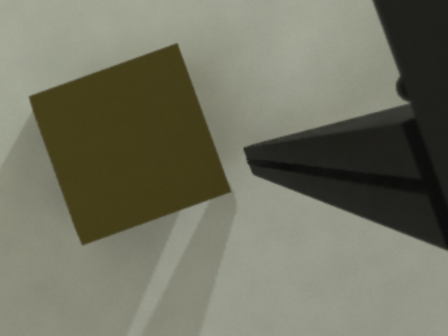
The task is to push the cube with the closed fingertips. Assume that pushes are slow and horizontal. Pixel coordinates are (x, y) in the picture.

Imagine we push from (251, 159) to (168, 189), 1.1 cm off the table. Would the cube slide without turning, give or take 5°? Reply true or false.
false
